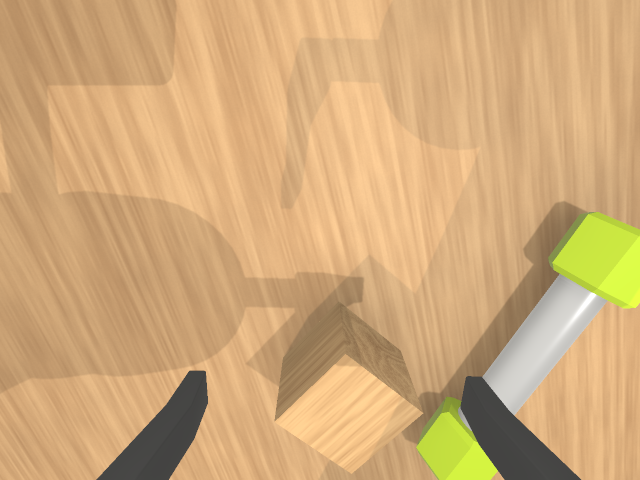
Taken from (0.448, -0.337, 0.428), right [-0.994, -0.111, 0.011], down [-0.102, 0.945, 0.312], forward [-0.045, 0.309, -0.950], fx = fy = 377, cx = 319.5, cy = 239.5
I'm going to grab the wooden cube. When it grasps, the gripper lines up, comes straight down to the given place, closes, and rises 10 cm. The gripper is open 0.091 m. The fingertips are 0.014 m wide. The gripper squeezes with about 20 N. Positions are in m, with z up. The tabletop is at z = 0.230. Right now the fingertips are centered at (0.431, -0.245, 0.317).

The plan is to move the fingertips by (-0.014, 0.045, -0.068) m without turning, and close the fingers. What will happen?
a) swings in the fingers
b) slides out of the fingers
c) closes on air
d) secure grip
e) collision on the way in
d

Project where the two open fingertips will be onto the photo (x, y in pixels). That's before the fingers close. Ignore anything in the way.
(263, 372) and (424, 375)

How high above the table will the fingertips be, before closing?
0.019 m
